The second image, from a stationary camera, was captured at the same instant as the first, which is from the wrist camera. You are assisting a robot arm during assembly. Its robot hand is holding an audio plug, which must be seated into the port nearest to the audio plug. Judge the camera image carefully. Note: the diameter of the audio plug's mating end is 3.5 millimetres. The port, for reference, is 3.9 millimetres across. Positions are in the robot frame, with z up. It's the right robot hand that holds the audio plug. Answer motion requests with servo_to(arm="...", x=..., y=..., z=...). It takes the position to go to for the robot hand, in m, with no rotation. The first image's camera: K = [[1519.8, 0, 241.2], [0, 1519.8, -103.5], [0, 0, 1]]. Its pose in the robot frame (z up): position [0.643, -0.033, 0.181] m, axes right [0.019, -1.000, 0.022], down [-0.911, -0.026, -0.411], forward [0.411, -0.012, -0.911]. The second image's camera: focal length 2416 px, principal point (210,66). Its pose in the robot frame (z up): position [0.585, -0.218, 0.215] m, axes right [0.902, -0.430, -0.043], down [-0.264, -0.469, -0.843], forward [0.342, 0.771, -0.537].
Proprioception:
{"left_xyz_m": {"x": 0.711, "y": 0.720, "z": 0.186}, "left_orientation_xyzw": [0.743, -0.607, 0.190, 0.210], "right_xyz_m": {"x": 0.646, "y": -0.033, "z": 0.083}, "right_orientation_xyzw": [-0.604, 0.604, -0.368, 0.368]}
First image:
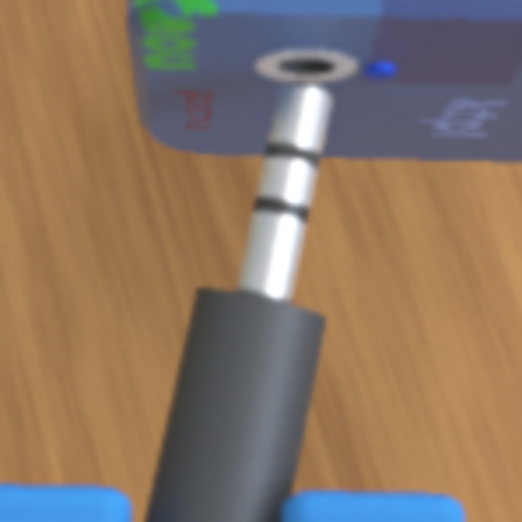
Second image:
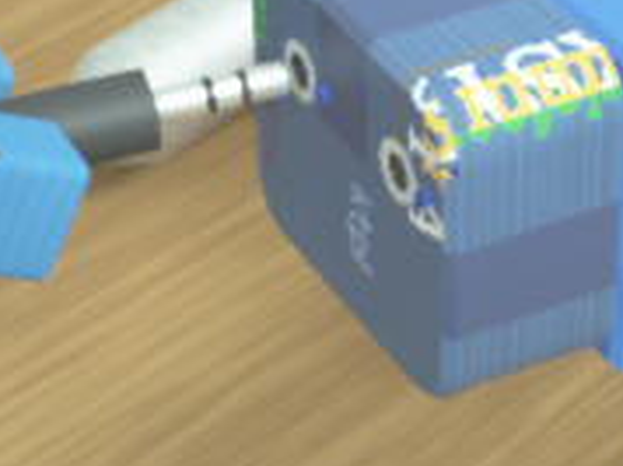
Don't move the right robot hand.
servo_to(arm="right", x=0.646, y=-0.033, z=0.083)
